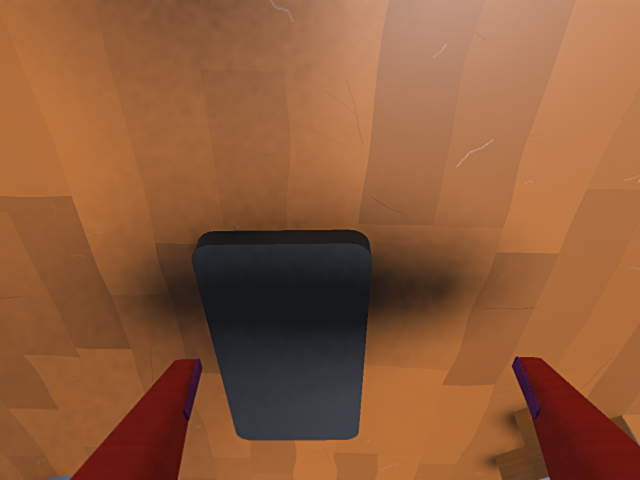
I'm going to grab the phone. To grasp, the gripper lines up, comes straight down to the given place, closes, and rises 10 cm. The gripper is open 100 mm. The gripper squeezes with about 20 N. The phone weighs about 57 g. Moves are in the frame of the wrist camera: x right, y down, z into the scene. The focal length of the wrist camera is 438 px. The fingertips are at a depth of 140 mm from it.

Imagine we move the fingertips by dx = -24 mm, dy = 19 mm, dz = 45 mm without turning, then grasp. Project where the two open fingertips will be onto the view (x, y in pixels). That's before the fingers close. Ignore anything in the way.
[173, 377] and [409, 375]

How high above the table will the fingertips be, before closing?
17 mm

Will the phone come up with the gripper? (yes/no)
no
